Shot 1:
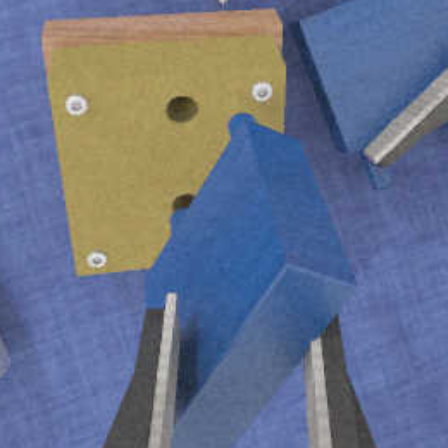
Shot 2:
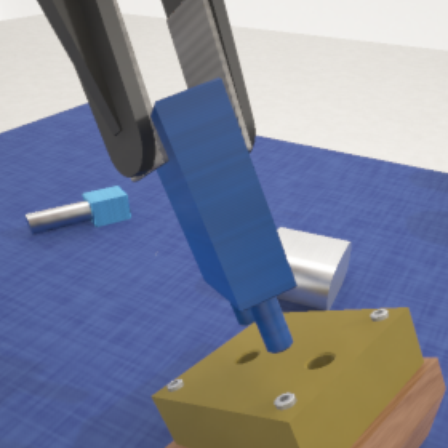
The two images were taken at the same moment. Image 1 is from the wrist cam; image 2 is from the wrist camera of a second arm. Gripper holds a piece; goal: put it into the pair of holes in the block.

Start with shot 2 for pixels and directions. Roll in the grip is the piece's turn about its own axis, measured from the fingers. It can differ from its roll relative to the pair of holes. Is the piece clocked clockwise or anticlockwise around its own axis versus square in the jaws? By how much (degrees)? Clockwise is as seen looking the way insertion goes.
Clockwise, 29 deg

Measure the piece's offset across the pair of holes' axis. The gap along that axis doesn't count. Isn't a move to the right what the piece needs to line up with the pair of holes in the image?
Yes

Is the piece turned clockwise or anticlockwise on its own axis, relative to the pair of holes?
Clockwise
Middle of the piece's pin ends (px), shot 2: (263, 333)
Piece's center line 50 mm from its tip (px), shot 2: (178, 123)
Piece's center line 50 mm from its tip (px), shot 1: (247, 363)
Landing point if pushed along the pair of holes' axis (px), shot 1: (206, 145)

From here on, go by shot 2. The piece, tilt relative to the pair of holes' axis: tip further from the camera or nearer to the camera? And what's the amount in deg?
0 deg

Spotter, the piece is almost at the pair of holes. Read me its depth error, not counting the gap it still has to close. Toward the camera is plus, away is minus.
+6.2 mm

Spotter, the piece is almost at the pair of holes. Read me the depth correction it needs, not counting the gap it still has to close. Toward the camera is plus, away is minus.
-6.2 mm
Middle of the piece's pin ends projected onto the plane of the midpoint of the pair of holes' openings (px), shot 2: (278, 369)
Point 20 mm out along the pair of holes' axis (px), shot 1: (192, 216)
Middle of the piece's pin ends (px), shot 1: (211, 172)
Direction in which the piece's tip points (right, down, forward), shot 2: [0.36, 0.87, 0.34]
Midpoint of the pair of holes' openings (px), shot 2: (280, 358)

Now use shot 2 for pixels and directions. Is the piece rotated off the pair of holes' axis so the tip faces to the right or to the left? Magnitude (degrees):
0 deg

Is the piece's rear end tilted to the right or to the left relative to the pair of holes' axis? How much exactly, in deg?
0 deg
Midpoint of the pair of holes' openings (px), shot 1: (184, 161)
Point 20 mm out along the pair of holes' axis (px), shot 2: (253, 289)
